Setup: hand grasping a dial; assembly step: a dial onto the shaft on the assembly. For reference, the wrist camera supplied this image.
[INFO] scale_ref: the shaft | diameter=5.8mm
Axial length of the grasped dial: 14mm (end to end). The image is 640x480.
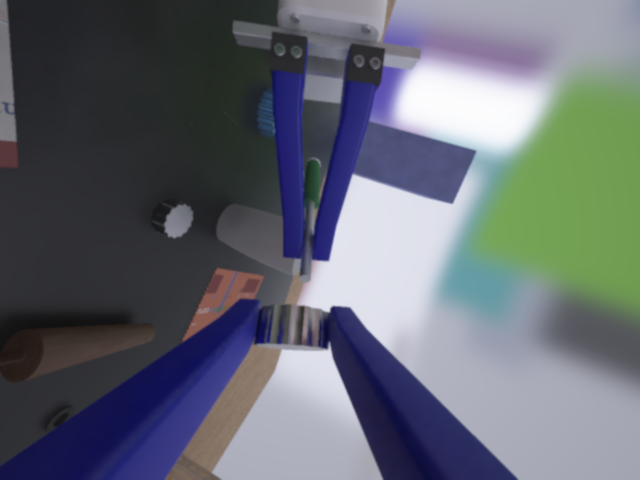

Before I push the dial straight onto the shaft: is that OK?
No. Swing the dial's rear end 20° nearer to the camera, pivoting on its leading end. Move the dial 3.3 mm to the right and 0.7 mm further from the camera. Then slide it straight on.
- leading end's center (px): [295, 312]
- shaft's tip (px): [305, 278]
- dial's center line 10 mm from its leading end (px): [292, 337]
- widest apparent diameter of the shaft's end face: 12 px
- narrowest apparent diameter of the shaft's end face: 7 px
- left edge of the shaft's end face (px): [299, 278]
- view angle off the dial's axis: 79°
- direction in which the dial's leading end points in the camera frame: [0.06, -0.88, 0.48]
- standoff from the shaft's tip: 19.0 mm
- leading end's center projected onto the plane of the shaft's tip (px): [298, 277]
